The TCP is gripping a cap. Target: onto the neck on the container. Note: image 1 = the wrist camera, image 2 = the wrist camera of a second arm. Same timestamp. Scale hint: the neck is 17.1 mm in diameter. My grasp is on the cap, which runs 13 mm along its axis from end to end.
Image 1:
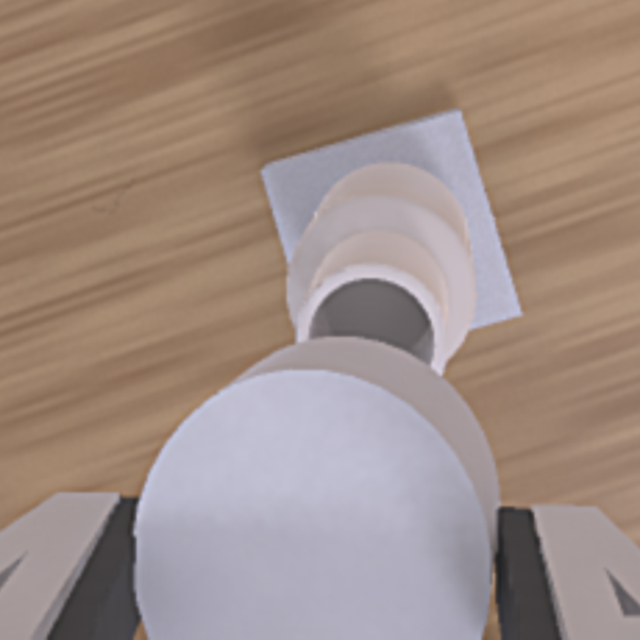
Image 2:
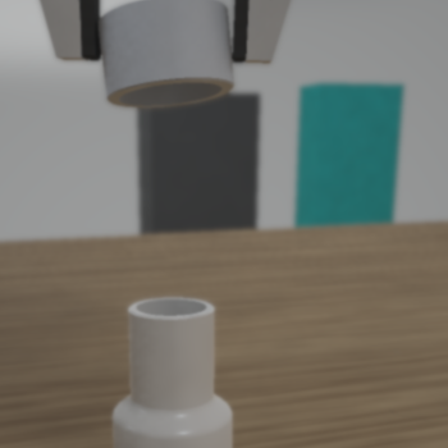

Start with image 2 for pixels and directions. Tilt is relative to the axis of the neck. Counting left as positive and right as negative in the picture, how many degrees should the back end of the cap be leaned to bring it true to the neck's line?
-5°
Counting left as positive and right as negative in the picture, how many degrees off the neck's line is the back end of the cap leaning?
5°
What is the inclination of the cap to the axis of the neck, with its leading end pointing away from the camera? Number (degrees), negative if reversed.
-7
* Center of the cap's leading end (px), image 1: (344, 497)
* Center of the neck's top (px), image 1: (371, 342)
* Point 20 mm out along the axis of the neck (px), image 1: (359, 405)
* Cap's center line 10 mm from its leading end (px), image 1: (317, 542)
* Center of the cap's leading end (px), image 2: (170, 95)
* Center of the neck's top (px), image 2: (171, 307)
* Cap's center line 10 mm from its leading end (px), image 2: (165, 37)
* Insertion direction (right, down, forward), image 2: [0.01, 0.97, 0.26]
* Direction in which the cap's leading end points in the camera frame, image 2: [0.10, 0.99, 0.14]
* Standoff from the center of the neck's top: 39.8 mm
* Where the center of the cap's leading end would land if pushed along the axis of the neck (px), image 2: (172, 306)
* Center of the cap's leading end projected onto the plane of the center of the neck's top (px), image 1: (373, 340)
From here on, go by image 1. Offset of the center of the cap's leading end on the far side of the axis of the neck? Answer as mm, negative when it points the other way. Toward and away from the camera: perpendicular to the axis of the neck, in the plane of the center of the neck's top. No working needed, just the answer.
-0.2
